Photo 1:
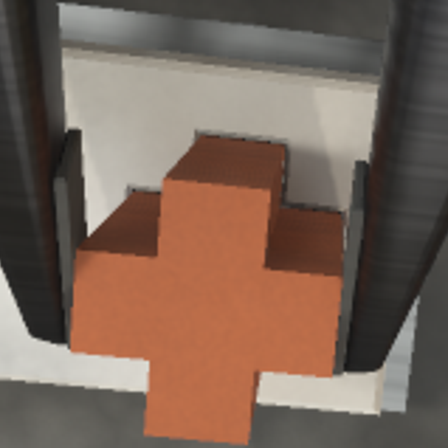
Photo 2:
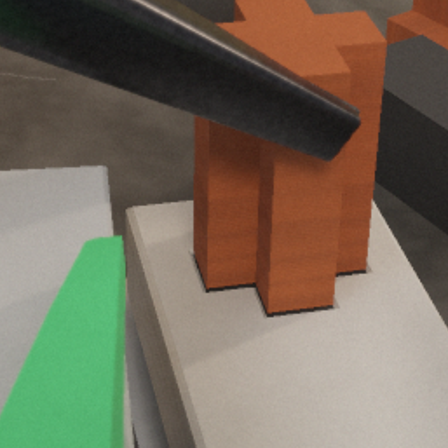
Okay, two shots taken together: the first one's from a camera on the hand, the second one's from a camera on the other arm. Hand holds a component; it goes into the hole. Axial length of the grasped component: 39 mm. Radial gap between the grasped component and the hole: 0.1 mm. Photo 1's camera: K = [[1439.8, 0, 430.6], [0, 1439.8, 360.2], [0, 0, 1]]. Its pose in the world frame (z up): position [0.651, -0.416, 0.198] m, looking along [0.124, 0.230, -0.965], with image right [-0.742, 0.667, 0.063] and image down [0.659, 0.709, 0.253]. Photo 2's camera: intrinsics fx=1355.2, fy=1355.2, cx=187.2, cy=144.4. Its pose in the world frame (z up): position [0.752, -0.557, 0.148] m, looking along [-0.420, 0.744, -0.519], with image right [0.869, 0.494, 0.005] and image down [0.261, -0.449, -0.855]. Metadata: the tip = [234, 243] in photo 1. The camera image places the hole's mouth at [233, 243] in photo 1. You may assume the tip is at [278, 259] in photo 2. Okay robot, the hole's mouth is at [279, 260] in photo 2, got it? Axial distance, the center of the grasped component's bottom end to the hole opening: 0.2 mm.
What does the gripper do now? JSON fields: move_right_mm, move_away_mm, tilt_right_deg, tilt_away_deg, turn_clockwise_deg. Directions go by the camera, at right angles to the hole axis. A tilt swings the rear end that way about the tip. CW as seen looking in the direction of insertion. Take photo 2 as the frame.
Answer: {"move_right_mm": 0.1, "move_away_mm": -0.1, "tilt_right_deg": 0, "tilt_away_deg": 0, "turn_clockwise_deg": 0}
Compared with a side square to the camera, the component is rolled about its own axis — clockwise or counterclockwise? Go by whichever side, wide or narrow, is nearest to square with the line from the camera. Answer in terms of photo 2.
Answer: counterclockwise
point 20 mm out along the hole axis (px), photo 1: [221, 275]
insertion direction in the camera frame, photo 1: [-0.06, -0.25, 0.97]
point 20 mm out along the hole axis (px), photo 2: [284, 150]
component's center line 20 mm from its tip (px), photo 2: [284, 149]
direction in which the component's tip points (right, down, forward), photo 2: [-0.01, 0.85, 0.52]
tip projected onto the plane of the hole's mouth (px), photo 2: [278, 260]
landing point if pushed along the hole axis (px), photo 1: [234, 243]
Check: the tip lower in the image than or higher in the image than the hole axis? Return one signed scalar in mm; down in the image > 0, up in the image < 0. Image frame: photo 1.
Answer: 0.0
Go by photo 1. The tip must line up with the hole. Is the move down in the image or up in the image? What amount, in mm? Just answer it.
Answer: 0.0 mm
